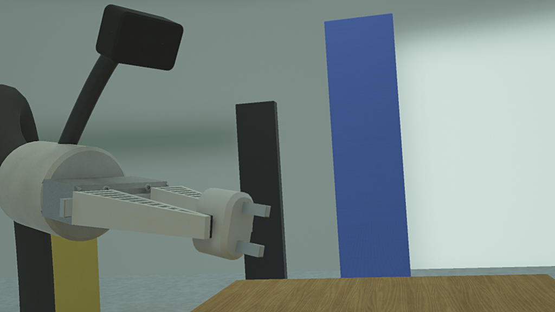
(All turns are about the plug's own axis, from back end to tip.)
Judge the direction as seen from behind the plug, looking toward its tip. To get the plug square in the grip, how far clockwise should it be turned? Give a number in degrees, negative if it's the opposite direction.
+9
